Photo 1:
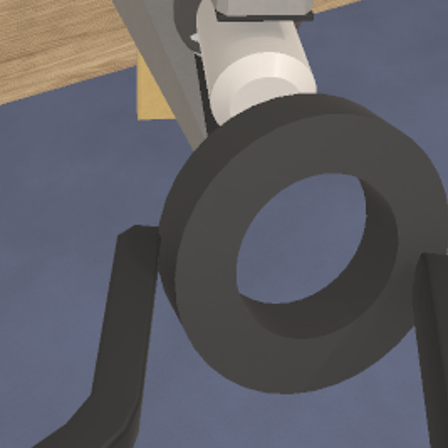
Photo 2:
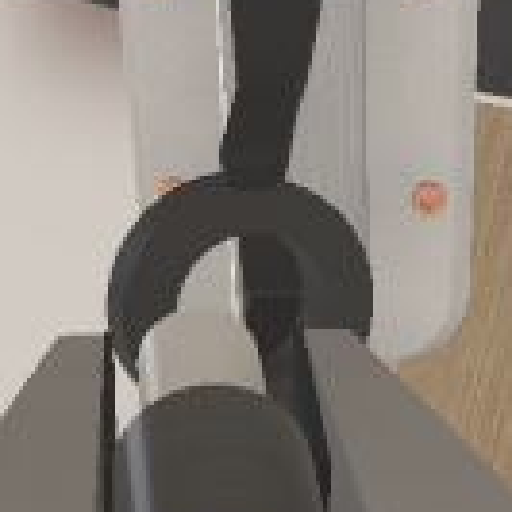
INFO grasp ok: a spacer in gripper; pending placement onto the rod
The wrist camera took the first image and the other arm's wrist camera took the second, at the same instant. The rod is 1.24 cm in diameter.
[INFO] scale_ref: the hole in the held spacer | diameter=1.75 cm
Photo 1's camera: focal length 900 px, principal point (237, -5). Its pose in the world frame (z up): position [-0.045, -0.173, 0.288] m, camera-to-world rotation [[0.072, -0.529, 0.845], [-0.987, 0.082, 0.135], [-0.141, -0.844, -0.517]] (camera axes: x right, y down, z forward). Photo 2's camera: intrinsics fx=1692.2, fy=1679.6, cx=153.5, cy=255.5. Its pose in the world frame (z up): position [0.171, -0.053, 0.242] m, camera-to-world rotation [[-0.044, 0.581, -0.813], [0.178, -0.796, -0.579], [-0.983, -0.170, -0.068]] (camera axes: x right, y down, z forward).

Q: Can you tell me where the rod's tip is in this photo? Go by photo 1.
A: (266, 108)

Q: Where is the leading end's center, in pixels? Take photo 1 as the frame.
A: (292, 226)

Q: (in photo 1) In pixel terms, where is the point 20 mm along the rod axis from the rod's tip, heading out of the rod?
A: (299, 230)

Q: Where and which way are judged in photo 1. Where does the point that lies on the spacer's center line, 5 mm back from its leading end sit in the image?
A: (311, 248)

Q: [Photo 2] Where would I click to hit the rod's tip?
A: (196, 352)

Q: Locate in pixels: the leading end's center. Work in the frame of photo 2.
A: (252, 310)

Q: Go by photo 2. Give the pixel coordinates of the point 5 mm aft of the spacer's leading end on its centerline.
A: (236, 301)

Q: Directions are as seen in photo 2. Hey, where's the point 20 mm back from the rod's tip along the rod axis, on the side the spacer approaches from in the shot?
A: (186, 272)

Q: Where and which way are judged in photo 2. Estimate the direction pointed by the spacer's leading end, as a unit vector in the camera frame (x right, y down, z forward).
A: [0.30, 0.19, -0.94]

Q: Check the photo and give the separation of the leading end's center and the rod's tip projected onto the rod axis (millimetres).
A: 12.1 mm

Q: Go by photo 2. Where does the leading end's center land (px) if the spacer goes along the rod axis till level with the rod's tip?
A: (262, 361)

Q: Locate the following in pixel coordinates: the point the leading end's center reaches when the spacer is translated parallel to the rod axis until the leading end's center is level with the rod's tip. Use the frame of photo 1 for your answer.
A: (273, 155)

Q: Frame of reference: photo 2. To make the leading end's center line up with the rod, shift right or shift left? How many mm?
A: Left, 6.5 mm

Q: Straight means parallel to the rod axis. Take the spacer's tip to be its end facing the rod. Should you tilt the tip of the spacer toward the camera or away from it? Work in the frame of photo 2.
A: away

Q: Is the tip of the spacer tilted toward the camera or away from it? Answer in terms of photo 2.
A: toward

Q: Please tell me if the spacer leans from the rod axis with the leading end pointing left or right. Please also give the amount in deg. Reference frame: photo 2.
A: Right, 17.1°

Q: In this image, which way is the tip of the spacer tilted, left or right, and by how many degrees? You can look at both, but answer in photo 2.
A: Right, 17.1 degrees

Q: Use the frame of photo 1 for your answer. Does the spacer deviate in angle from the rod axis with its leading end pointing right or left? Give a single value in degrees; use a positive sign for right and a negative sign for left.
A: -15.9

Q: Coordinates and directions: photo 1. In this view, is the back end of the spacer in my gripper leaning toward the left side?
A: No
